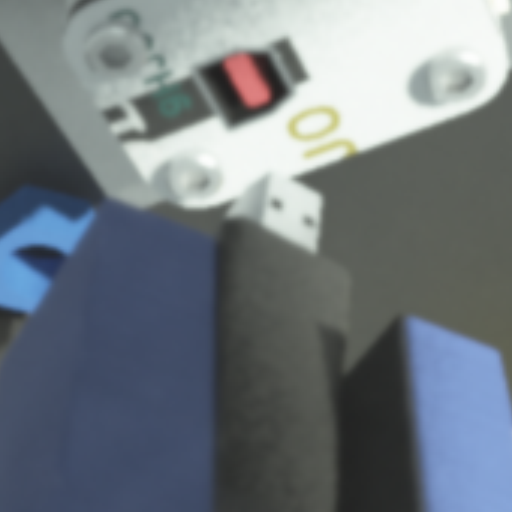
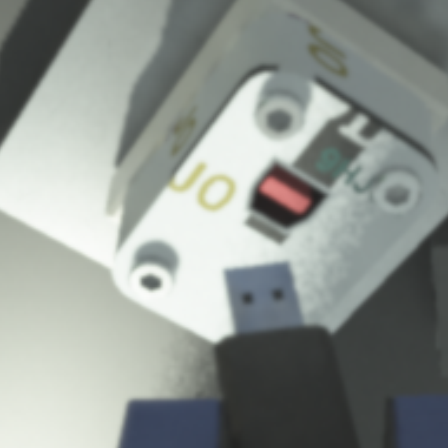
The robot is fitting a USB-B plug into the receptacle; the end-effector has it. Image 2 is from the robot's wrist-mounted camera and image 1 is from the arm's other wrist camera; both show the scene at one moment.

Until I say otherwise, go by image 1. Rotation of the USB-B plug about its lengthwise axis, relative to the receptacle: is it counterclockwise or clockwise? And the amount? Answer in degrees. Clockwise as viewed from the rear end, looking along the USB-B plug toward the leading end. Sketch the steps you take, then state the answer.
Across its leading end, its midline runs from (242, 190) to (312, 227)
Matched to the receptacle, that would run from (261, 176) to (294, 240)
So it's rolled about 36° counterclockwise
=> Counterclockwise, 36°
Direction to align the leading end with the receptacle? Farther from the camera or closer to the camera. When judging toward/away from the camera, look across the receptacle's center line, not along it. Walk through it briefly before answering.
Image 1: leading end at (277, 208), receptacle at (246, 85)
Image 2: leading end at (256, 285), receptacle at (285, 199)
Let g be the gap along the axis, d the offset away from image 1's camera, and s the offset to the right in image 1
s ≈ 2.6 mm
In image 1 it looks 12.1 mm out along the axis: 0.6 g + 0.8 d - 0.01 s = 12.1
In image 2 it looks 10.2 mm out along the axis: 0.58 g - 0.68 d + 0.45 s = 10.2
Solving: g = 17.7 mm, d = 1.9 mm
=> Closer
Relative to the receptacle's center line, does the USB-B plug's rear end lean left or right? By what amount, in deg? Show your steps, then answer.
Leading end at (277, 208)
30 mm back along its center line: (251, 398)
If it were straight, that would be at (290, 438)
The difference has a component of 37.2 px left
At about 11.76 px/mm, that's 37.2 / 11.76 = 3.2 mm
Its rear end leans asin(3.2 / 30) = 6° that way, so its leading end points right
=> Left, 6°
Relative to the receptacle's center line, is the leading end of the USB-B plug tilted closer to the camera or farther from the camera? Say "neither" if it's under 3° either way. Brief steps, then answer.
If it were straight, the USB-B plug would be seen about 41° from end-on
It's seen about 32° from end-on
Its rear end leans 41 - 32 = 9° closer to the camera, so its leading end points farther from the camera
=> Farther
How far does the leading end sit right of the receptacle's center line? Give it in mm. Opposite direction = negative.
2.6
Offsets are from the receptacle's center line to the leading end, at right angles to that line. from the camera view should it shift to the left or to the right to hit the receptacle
to the left
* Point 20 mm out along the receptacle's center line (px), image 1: (251, 210)
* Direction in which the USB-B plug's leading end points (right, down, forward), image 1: [0.09, -0.62, 0.78]
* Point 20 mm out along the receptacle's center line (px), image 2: (283, 298)
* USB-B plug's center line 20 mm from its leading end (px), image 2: (283, 410)
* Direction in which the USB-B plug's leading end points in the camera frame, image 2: [-0.17, -0.79, 0.59]
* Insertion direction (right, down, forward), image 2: [0.00, -0.75, 0.66]
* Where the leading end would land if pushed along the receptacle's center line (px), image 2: (260, 197)
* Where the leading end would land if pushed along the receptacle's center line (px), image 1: (271, 98)
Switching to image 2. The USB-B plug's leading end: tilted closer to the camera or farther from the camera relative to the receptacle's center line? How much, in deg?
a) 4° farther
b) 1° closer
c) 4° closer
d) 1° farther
c
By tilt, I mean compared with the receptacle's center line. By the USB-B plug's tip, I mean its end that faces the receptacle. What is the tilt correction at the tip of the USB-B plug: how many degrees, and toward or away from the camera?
4° away from the camera
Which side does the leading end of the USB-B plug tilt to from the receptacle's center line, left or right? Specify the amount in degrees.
Left, 10°
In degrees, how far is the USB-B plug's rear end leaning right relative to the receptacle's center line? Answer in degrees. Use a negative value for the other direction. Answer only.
10
